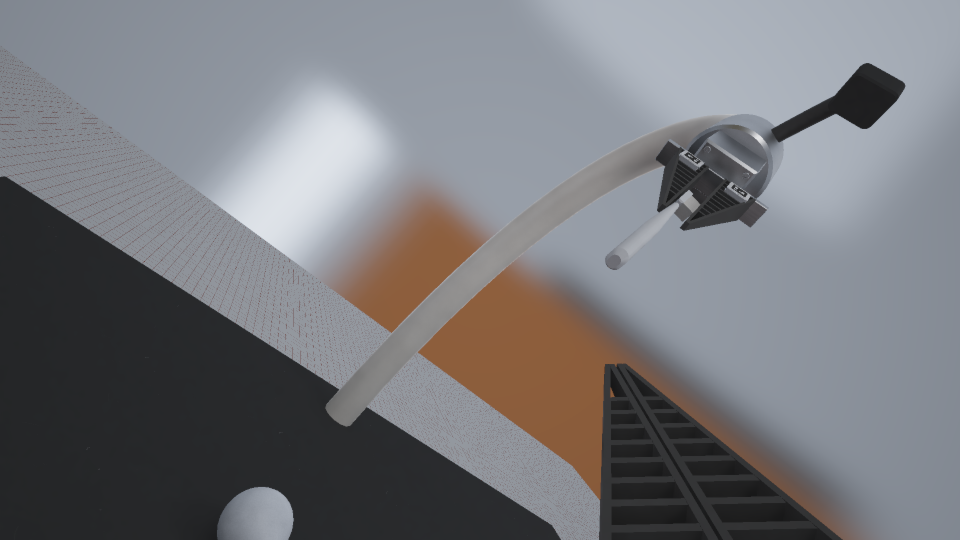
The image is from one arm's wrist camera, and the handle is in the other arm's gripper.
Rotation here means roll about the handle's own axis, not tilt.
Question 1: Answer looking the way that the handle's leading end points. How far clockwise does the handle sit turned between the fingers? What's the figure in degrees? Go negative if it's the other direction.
-11

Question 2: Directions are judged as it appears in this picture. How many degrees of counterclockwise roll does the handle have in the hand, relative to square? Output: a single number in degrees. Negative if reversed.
-11

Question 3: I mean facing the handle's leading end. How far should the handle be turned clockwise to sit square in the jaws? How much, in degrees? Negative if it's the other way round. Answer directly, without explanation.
-11
